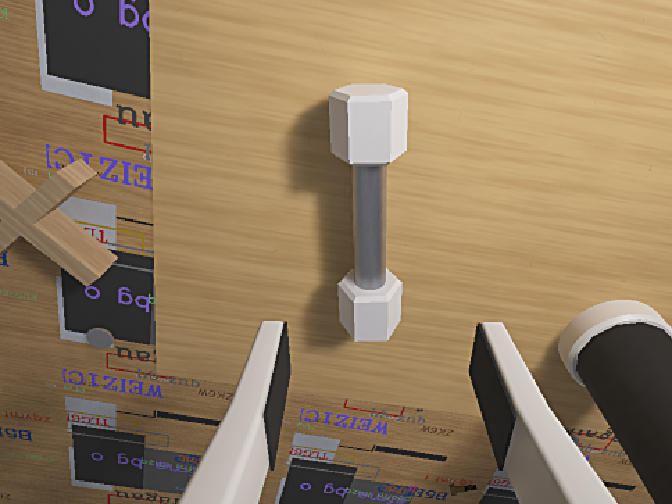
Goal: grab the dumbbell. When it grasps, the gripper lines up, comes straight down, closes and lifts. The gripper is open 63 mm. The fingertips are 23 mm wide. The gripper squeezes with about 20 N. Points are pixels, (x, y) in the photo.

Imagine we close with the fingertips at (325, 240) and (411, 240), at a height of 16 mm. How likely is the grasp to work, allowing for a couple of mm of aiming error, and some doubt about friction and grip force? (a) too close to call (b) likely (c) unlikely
b
